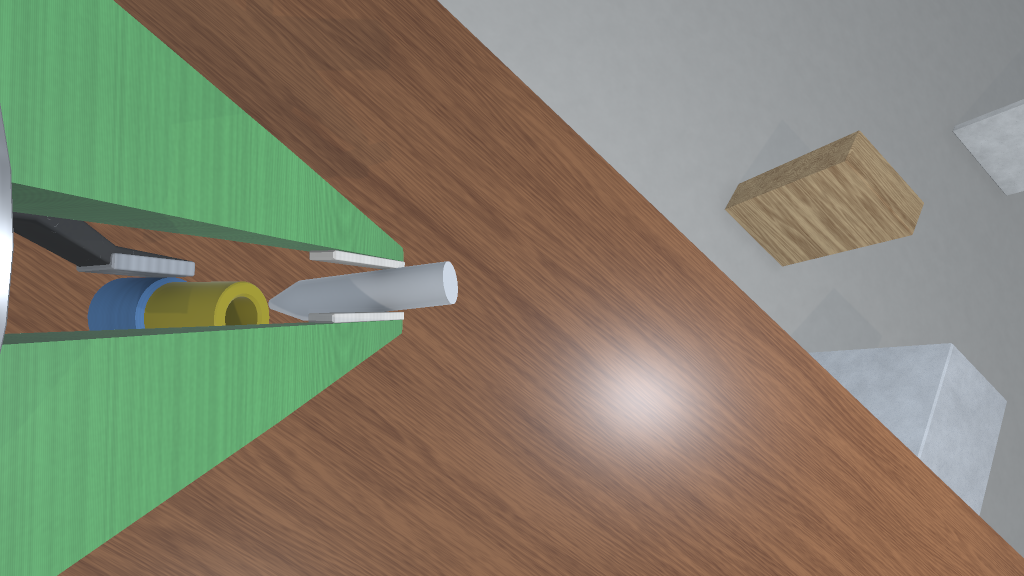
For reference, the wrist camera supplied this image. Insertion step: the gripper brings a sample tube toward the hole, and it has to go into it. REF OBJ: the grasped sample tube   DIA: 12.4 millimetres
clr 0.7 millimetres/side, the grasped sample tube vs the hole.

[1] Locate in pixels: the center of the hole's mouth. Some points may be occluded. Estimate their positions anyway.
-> (244, 318)
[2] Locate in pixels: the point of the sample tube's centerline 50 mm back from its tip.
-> (422, 286)
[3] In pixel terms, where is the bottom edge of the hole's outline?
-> (243, 339)
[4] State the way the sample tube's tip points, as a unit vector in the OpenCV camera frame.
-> [-0.97, 0.11, 0.22]
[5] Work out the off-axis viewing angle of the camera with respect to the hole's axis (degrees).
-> 47.9°
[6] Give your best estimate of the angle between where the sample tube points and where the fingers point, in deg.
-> 93.1°
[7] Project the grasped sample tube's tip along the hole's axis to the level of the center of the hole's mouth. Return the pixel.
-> (239, 304)
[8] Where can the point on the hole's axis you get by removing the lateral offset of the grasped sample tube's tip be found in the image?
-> (275, 318)
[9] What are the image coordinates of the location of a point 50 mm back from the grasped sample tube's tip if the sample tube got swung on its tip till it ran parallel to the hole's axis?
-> (418, 305)
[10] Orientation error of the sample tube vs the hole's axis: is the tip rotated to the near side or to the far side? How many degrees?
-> Near side, 3.0°
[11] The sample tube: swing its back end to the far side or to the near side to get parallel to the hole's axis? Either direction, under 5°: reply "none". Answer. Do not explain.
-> none
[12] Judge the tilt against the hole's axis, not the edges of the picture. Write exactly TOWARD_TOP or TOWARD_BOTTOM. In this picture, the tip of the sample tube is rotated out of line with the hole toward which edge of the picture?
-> TOWARD_BOTTOM
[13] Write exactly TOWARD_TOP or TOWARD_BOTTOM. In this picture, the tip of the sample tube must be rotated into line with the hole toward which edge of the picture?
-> TOWARD_TOP
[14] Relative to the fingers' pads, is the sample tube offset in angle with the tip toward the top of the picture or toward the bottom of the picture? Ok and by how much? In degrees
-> Down, 6.5°
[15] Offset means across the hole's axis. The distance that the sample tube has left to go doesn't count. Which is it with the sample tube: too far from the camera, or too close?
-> Too close to the camera, 2.1 mm.
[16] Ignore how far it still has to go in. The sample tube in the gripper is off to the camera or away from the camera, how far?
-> To the camera, 2.1 mm.
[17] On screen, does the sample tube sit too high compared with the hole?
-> Yes
